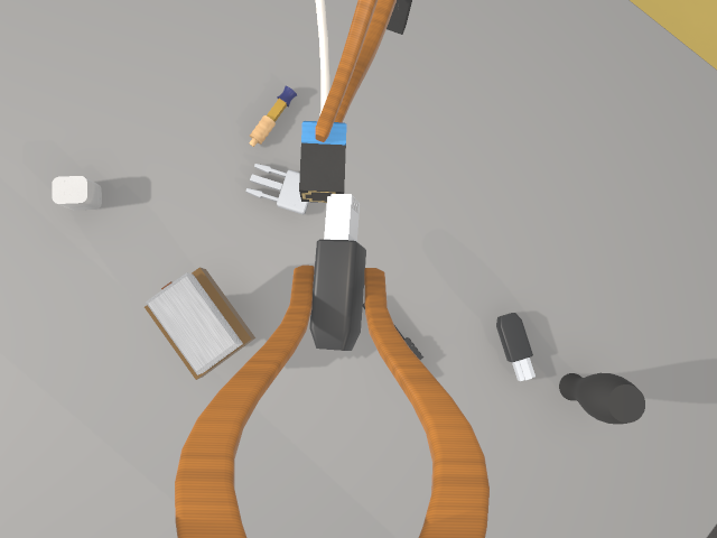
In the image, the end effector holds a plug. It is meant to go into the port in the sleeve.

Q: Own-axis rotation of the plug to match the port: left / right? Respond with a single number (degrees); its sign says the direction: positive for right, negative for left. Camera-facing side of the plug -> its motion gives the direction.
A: 16

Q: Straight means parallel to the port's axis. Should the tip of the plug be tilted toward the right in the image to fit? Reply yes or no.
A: no

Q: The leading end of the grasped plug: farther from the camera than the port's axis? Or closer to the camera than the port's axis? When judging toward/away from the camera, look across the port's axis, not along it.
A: Closer

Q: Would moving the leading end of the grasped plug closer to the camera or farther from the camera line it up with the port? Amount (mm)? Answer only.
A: 11.0 mm farther

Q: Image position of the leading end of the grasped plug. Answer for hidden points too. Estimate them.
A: [346, 198]

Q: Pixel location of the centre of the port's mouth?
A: [322, 197]

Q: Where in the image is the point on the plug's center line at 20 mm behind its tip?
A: [341, 259]

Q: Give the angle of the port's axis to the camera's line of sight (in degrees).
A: 75

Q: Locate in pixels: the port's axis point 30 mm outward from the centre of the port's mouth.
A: [318, 284]

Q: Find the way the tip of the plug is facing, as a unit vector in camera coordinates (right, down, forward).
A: [0.07, -0.99, 0.12]

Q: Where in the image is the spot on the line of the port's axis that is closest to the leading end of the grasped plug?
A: [321, 205]

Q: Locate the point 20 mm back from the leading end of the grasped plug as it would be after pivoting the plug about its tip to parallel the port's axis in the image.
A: [343, 260]

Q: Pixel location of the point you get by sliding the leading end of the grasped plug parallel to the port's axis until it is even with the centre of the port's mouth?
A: [346, 189]
